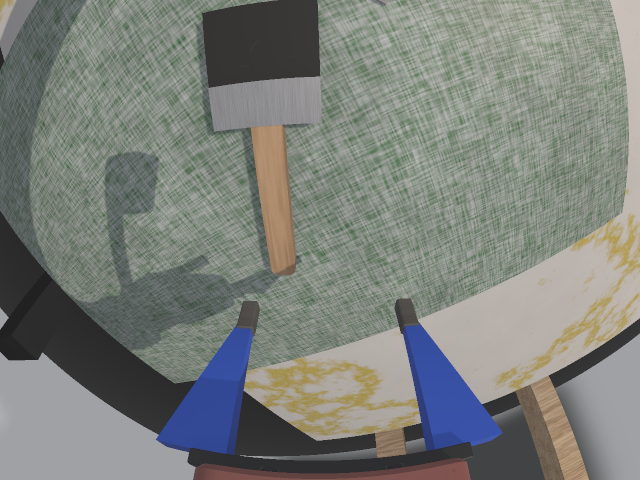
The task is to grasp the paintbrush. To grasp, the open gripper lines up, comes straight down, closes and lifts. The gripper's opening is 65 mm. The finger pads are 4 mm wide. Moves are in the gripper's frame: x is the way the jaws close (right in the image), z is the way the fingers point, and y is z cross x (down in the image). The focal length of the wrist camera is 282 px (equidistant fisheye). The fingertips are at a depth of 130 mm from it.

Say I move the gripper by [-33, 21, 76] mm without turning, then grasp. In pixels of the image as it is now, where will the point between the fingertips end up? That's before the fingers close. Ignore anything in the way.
[279, 248]

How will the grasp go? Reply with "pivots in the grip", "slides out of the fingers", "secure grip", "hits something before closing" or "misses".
secure grip
